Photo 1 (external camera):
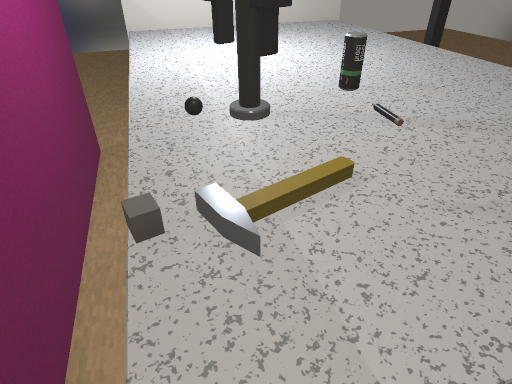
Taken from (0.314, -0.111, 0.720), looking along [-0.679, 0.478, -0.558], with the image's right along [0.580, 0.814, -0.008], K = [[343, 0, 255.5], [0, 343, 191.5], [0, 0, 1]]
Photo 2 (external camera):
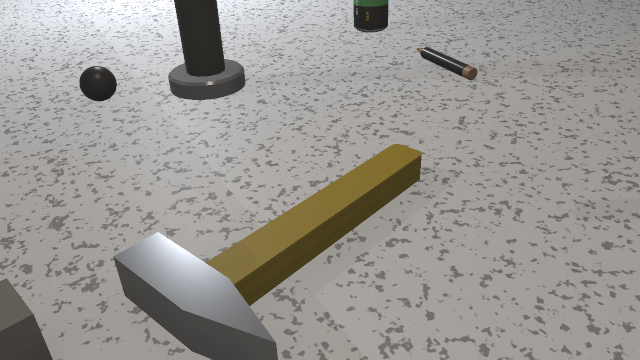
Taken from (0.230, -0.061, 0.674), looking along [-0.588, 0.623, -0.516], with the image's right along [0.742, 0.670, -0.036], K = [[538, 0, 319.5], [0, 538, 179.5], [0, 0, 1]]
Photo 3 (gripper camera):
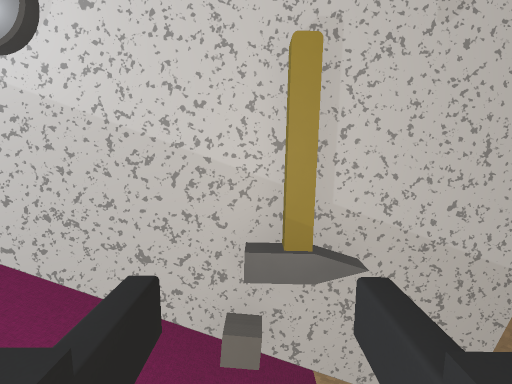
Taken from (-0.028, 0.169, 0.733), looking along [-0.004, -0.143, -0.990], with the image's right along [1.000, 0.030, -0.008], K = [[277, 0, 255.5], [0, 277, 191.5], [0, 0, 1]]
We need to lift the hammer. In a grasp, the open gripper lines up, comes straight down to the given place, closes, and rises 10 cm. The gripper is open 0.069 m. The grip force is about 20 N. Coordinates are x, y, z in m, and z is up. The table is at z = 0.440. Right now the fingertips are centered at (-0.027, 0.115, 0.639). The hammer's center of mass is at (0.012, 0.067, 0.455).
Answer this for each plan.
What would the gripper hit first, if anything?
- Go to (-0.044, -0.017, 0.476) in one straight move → Nothing
